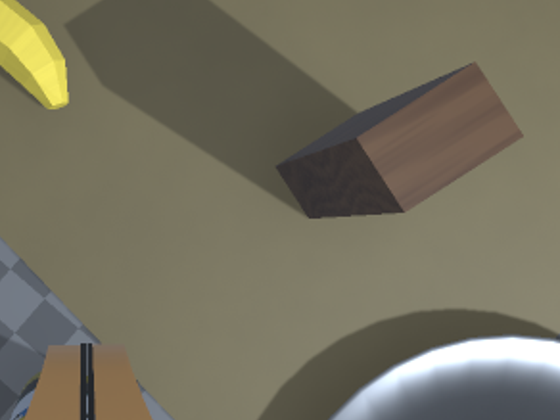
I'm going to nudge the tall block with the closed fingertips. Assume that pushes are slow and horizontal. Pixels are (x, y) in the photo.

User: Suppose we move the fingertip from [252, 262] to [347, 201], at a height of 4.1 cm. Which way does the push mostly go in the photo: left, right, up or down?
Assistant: right

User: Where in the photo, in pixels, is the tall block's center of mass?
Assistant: [377, 154]

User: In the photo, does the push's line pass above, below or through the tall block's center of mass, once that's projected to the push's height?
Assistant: Below it

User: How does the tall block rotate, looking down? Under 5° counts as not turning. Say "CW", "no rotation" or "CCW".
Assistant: CCW
